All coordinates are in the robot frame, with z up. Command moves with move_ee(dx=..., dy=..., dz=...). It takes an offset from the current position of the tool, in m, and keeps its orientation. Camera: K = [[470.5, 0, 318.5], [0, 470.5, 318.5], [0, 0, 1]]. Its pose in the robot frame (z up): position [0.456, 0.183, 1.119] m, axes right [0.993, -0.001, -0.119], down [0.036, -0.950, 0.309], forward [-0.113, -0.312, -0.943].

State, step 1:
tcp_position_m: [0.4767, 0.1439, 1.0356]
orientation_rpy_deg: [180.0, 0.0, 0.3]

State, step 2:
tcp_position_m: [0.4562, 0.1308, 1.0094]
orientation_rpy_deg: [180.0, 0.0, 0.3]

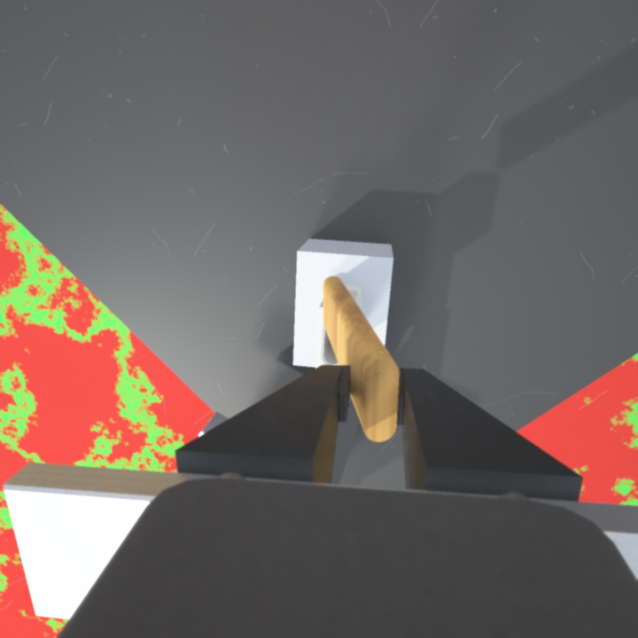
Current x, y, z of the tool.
[0.4562, 0.1308, 1.0094]

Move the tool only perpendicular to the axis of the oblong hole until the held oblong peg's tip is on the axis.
move_ee(dx=-0.0001, dy=-0.0184, dz=0.0000)

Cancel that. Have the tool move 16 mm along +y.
move_ee(dx=0.0000, dy=0.0160, dz=0.0000)
